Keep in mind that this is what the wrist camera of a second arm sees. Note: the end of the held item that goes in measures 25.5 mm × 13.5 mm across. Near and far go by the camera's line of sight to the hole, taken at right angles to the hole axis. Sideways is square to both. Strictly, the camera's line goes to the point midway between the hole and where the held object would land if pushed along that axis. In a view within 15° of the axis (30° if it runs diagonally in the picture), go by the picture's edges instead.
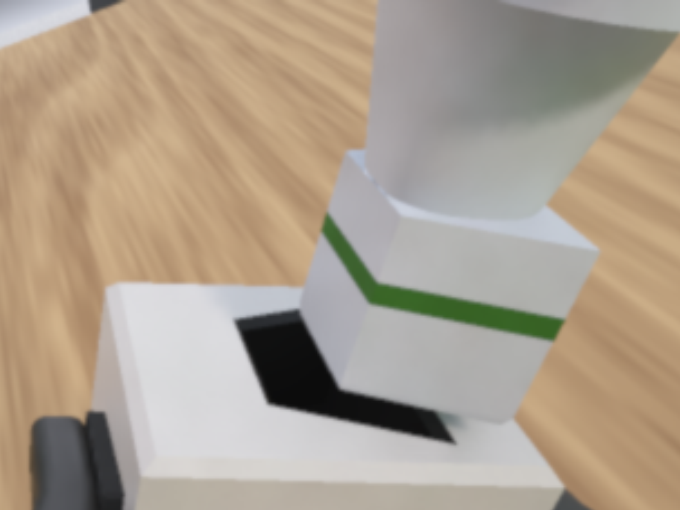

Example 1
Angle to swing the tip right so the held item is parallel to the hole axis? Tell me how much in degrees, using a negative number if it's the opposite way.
2

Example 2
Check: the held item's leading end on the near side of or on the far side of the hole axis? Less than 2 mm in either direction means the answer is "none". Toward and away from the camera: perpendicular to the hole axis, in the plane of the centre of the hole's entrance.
none

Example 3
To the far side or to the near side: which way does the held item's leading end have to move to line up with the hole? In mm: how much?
Far side, 0.7 mm

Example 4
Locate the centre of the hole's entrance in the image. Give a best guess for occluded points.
[326, 361]

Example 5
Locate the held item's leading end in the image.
[384, 352]

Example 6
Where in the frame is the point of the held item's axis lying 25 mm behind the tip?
[492, 73]

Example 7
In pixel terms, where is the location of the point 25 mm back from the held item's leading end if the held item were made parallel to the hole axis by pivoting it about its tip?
[483, 73]

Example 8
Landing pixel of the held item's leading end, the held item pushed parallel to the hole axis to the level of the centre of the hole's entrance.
[375, 375]
